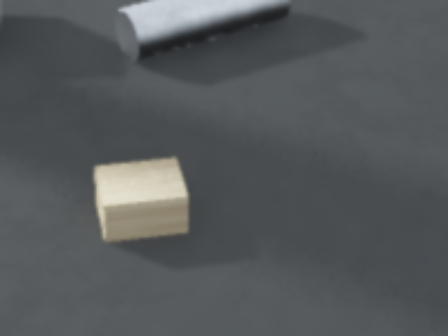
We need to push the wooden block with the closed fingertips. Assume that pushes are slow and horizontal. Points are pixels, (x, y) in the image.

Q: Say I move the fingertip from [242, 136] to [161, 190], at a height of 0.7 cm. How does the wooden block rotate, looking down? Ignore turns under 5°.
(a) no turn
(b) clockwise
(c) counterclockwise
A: a
